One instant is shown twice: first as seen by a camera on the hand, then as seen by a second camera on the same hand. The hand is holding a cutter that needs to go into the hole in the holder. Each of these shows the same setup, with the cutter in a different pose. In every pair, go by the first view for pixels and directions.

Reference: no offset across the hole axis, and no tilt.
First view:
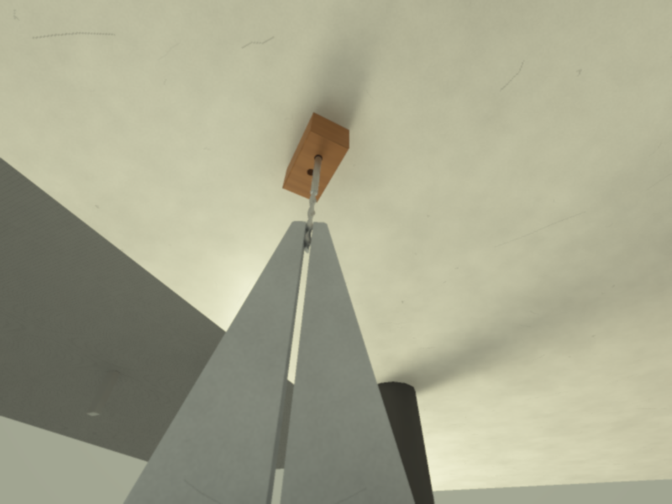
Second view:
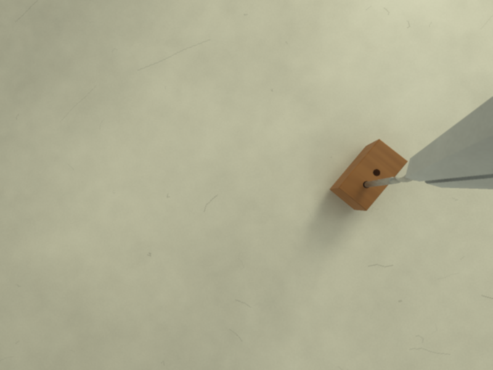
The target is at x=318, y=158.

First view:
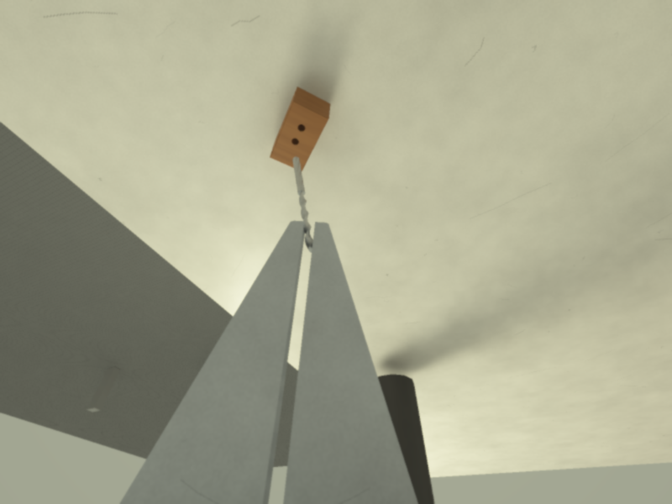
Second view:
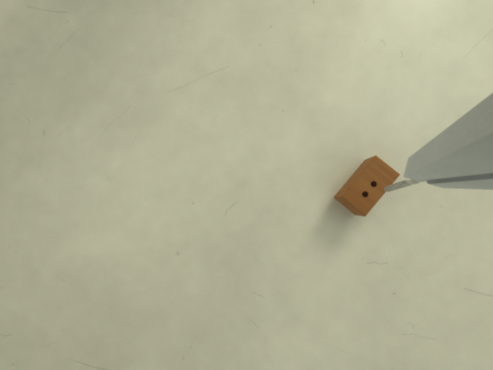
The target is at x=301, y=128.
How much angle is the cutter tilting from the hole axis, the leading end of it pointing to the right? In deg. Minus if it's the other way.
-11.0

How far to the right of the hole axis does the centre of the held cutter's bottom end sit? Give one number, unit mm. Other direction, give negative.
0.6

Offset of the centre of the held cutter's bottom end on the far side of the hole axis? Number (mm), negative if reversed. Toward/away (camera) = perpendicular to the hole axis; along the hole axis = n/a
1.9
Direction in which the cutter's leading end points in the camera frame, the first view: [-0.17, -0.71, 0.69]

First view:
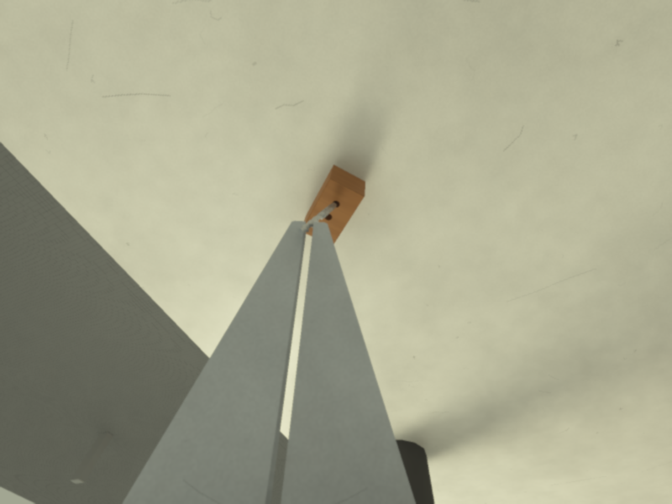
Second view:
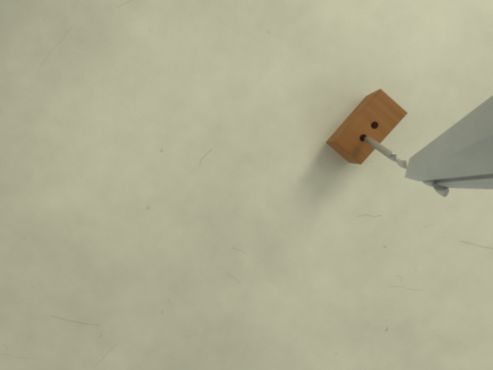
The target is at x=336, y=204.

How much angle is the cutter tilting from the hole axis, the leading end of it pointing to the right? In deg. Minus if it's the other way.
8.6

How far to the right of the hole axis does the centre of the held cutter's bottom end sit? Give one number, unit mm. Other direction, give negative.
-1.0

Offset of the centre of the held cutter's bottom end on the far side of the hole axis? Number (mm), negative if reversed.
-0.4

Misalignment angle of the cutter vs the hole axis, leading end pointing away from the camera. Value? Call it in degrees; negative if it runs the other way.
17.0
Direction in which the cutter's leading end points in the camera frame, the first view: [0.18, -0.28, 0.95]

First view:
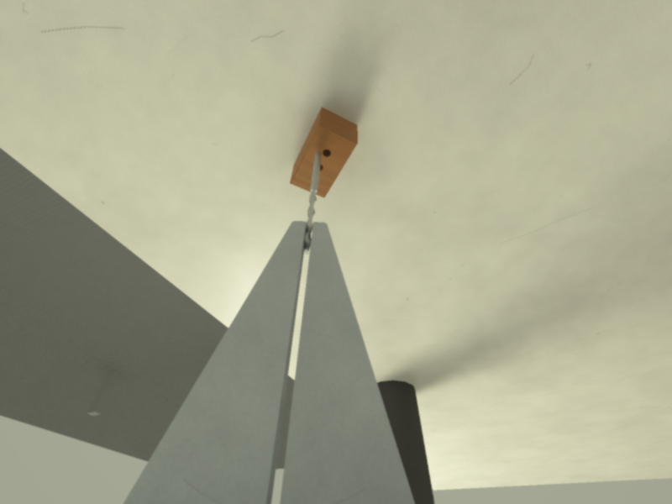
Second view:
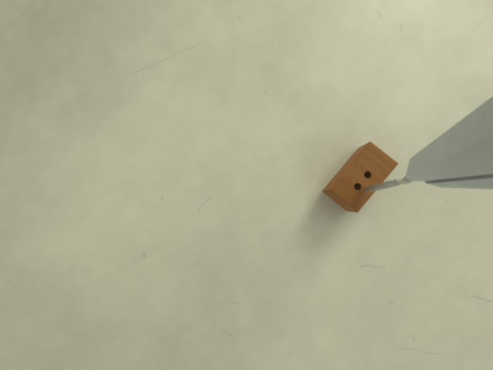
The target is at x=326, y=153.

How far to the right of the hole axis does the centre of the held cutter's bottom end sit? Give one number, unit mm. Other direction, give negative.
-3.9

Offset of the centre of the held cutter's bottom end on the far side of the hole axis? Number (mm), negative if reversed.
-0.7

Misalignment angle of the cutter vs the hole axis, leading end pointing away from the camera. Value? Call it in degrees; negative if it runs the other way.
-3.8
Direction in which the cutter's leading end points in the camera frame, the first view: [0.03, -0.76, 0.65]

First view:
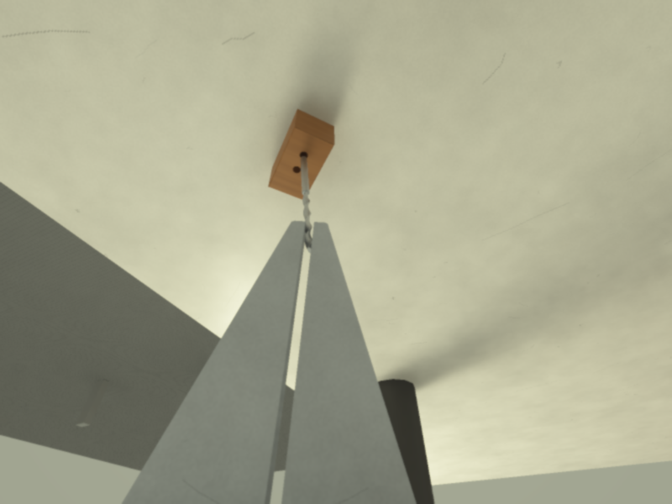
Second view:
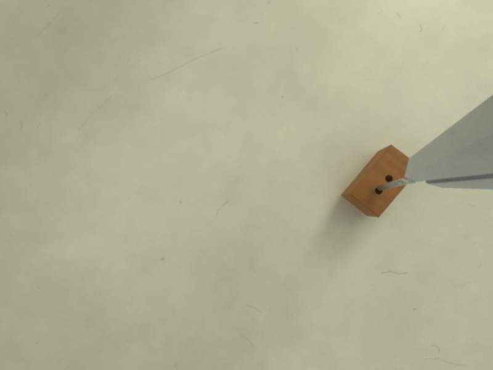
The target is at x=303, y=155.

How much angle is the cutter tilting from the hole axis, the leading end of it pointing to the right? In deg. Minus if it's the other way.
-5.0

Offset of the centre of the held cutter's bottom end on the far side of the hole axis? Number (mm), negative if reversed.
1.7
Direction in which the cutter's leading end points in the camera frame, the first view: [-0.10, -0.71, 0.69]

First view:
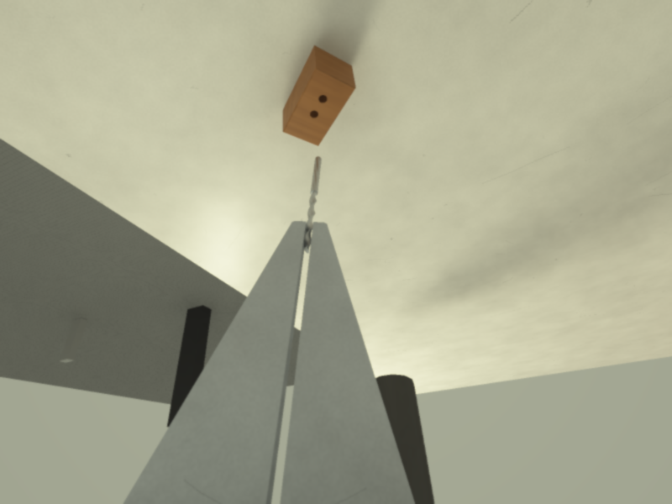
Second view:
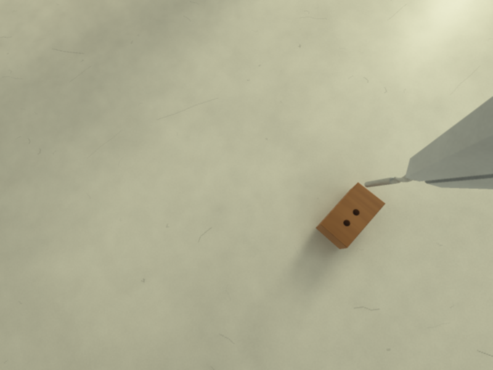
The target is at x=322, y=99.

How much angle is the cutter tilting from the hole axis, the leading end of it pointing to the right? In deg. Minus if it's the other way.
5.6

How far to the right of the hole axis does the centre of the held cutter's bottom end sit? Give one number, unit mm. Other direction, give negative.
-4.2

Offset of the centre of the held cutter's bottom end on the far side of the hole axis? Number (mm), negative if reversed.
20.1

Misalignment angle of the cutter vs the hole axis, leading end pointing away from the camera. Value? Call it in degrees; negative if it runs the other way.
11.4
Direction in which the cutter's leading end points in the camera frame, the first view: [0.03, -0.71, 0.70]
